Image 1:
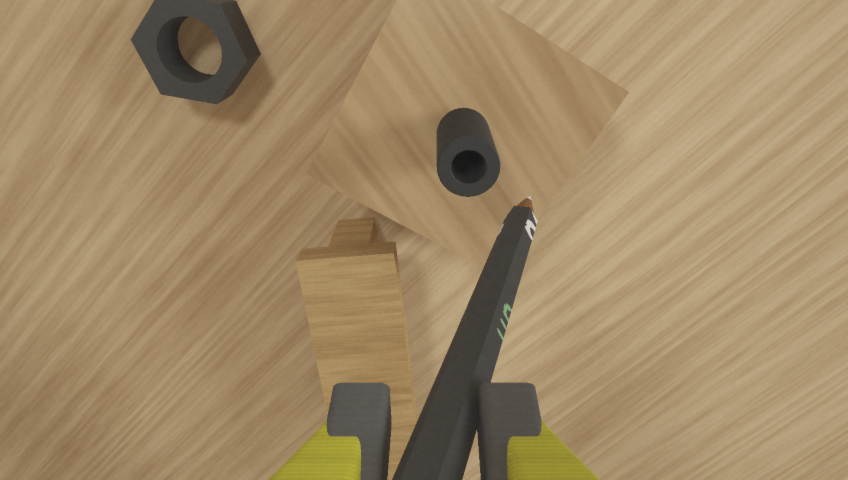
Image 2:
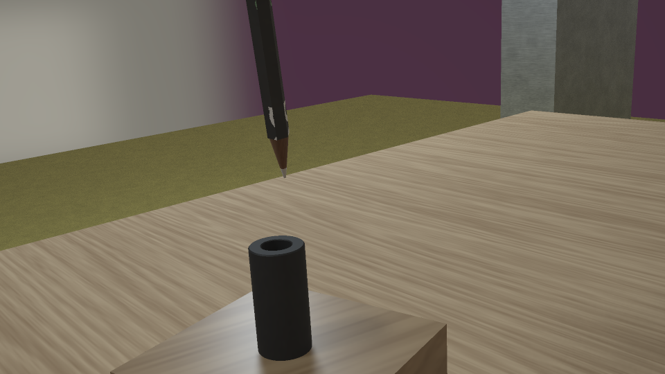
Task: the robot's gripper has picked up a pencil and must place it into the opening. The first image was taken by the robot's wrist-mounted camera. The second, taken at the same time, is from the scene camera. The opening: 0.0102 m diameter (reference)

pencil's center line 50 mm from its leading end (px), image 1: (497, 285)
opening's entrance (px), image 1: (468, 167)
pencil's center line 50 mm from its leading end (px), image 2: (263, 34)
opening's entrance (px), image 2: (276, 244)
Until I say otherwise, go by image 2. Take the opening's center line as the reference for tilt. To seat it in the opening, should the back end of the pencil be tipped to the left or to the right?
right
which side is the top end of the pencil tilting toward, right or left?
left
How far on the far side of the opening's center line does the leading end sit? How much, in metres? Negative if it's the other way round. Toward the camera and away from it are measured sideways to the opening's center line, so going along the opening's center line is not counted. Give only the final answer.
0.0144
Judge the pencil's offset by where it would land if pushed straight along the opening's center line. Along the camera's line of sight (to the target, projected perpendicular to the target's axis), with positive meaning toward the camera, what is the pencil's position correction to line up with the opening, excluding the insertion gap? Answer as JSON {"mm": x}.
{"mm": 14.4}
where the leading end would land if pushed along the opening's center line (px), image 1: (519, 174)
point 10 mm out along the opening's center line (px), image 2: (273, 215)
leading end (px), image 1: (529, 197)
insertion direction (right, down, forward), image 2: [0.06, 0.96, 0.27]
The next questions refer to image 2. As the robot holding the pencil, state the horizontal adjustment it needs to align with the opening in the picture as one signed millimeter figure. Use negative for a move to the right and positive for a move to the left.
+4.7 mm
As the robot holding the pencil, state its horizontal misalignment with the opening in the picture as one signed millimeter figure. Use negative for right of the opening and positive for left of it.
-4.7 mm
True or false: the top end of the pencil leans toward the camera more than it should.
True
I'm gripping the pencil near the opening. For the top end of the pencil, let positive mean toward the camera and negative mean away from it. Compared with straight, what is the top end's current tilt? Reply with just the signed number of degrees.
15
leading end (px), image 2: (284, 177)
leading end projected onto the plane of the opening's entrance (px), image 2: (289, 229)
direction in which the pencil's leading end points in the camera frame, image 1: [0.26, -0.38, 0.89]
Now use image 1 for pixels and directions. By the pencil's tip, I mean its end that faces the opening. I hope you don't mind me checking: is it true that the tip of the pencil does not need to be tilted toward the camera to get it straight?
No
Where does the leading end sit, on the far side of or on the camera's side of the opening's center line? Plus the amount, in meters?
far side, 0.0066 m
